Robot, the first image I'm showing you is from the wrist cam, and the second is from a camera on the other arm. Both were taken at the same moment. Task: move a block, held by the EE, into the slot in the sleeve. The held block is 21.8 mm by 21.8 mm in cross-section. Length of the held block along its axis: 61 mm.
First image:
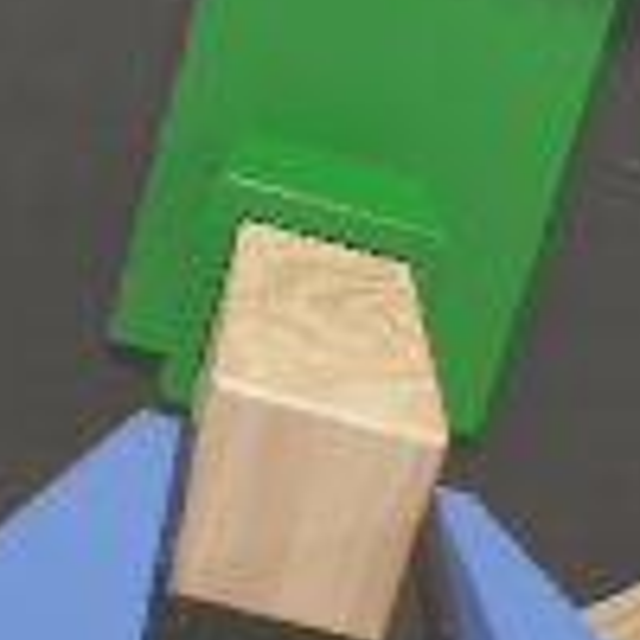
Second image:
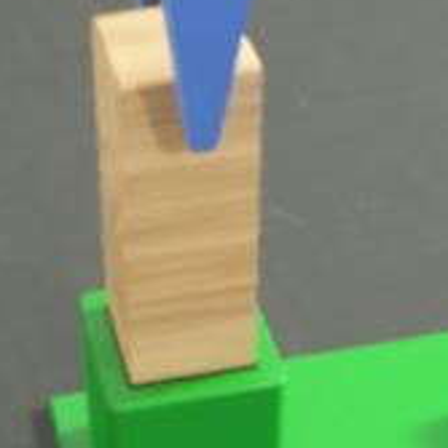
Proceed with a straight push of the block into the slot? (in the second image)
Yes. It's lined up and straight, so slide it straight in.
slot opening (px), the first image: (302, 319)
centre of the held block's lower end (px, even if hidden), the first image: (302, 320)
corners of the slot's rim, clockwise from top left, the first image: (239, 212), (413, 260), (362, 422), (193, 377)
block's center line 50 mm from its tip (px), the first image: (300, 470)
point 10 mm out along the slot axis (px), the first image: (301, 344)
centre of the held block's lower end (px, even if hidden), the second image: (179, 334)
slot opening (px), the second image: (179, 335)
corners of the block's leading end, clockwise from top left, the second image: (111, 306), (221, 288), (250, 364), (133, 383)
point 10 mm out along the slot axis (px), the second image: (178, 293)
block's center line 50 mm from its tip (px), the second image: (175, 102)
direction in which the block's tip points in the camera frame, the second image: [0.05, 0.79, 0.61]
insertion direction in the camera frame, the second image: [0.05, 0.79, 0.61]
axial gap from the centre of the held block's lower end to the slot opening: 0.2 mm
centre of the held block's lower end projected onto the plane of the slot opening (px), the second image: (179, 335)
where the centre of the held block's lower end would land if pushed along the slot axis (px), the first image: (302, 319)
